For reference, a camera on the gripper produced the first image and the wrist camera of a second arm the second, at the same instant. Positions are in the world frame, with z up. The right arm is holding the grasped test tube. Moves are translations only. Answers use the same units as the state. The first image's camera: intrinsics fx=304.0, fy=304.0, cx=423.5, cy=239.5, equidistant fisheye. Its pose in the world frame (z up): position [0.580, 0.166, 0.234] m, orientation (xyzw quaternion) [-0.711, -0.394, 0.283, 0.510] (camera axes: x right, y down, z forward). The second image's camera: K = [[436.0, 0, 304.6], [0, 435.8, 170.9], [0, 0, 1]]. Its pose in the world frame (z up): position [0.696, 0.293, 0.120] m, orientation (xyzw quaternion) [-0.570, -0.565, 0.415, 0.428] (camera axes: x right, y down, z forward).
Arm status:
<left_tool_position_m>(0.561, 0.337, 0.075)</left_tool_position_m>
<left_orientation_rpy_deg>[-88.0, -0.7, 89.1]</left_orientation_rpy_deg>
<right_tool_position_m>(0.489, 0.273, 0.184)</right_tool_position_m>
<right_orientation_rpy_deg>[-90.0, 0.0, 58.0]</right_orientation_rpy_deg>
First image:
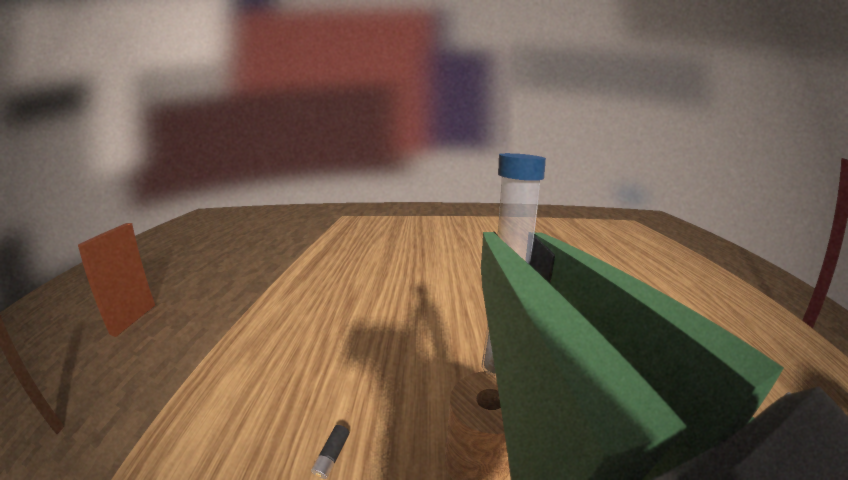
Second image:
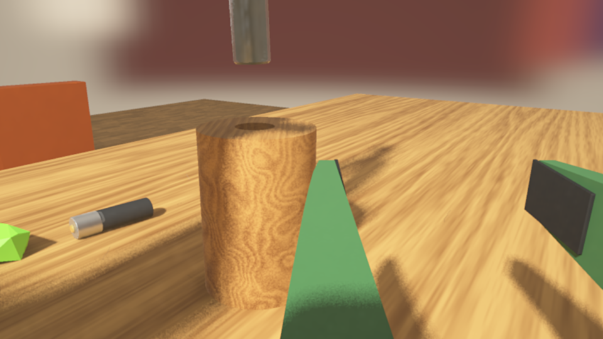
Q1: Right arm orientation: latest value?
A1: [-90.0, 0.0, 58.0]
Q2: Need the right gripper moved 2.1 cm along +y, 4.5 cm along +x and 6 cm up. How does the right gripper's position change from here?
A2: (0.045, 0.021, 0.060)
